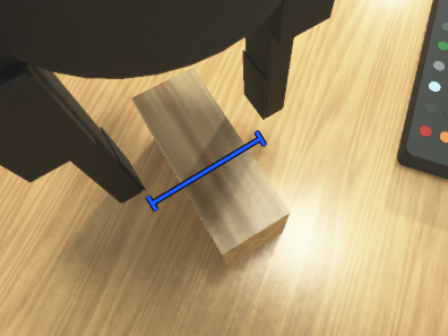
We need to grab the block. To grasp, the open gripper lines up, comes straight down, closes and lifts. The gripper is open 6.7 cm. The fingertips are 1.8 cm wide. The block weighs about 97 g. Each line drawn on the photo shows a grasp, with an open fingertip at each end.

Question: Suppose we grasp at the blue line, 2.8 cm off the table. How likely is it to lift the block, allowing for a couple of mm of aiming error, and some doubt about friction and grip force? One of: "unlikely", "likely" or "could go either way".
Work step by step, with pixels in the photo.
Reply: Open fingertips: [152, 203] and [260, 138]
Way in: clear.
The fingers overlap it by 2.2 cm from their tips.
Width at the pads: 3.5 cm
Once gripped, the pads press on it head-on.
Weight: about 97 g
Center of mass: [211, 169], 0.1 cm horizontally from the middle of where it's gripped
The pads can hold that.
Answer: likely
